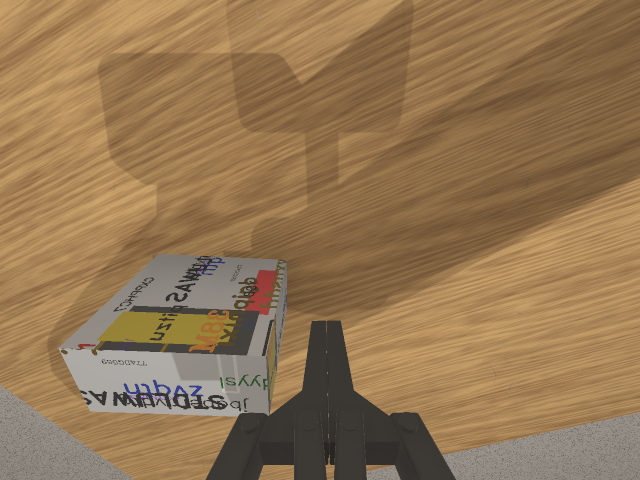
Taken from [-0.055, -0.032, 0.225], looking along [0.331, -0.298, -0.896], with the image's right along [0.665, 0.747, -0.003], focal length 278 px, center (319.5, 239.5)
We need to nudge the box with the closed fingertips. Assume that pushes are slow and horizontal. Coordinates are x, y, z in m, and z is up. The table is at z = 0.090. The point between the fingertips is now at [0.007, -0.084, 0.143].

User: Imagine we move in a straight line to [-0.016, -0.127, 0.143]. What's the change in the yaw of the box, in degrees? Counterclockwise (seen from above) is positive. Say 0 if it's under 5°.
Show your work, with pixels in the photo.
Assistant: The push goes from [326, 331] to [211, 350].
In the photo, it goes mostly left.
The center of mass is at [205, 322]. Projected to the push's height, it's at [187, 357].
The push's line passes through the center of mass.
Pushing left, through the center of mass, slides it with almost no turn.
Answer: 0

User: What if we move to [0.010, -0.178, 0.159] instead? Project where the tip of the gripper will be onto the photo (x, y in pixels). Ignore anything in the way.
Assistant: [173, 465]

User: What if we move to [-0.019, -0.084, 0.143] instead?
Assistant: [278, 290]
